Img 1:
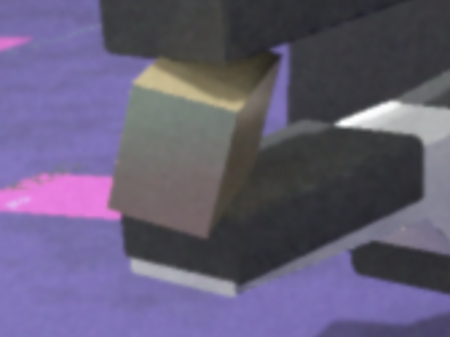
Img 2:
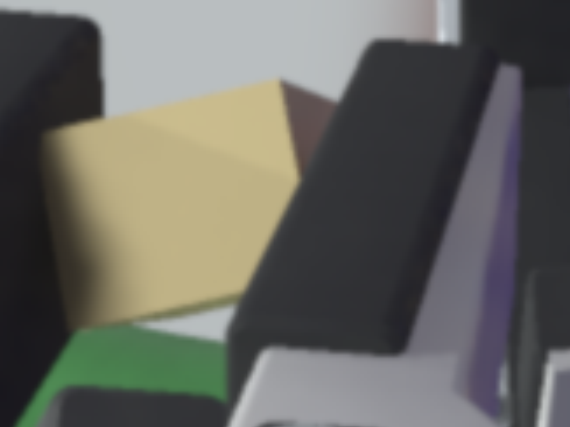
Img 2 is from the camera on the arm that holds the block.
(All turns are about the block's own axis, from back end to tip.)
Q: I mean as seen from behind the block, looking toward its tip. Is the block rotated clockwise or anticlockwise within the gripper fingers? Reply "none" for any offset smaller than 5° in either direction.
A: Anticlockwise

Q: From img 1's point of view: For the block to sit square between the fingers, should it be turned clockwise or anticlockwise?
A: Anticlockwise

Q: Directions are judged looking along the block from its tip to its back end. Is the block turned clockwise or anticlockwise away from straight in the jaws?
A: Clockwise

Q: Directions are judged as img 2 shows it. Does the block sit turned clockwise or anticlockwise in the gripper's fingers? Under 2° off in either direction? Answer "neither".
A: Anticlockwise
